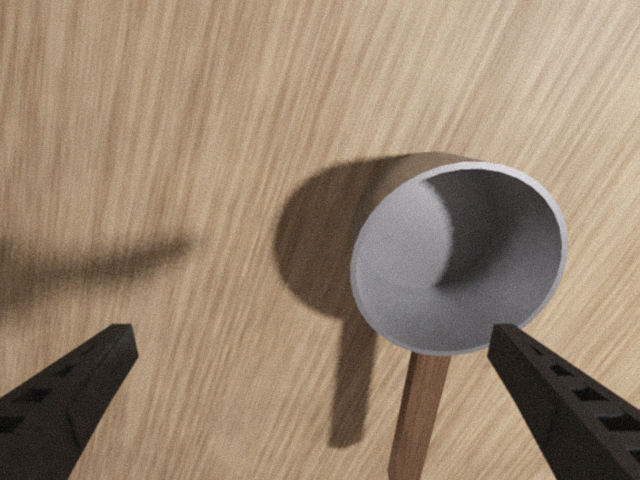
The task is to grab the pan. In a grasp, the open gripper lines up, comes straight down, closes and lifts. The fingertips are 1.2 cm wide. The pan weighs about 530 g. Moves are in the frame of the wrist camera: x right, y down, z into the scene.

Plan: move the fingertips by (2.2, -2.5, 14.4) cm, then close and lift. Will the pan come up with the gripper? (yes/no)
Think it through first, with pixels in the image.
Open fingertips: (273, 246) and (428, 246)
Their height above the table: 3.4 cm
Way in: clear.
The fingers overlap it by 3.6 cm from their tips.
Width at the pads: 0.7 cm
Once gripped, the pads press on it about 5° from head-on.
Weight: about 530 g
Center of mass: (434, 253), 5.8 cm horizontally from the middle of where it's gripped
The pads can hold that.
Answer: yes
